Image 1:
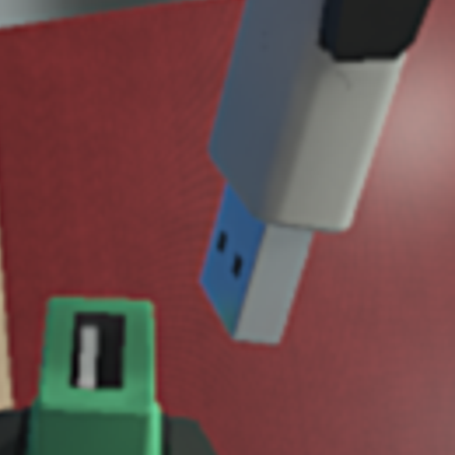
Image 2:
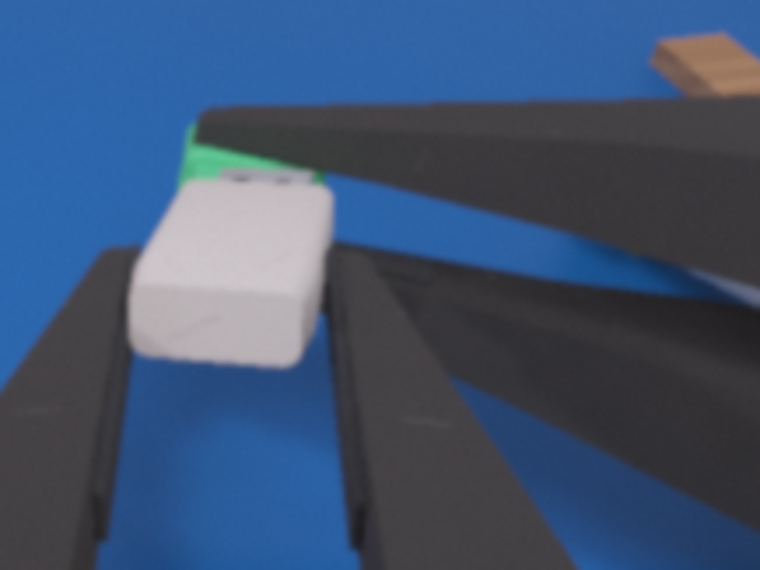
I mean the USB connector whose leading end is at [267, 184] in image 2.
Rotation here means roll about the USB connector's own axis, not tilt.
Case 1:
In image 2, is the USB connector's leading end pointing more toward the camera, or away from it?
away
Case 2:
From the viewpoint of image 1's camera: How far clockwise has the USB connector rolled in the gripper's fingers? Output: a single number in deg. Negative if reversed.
0
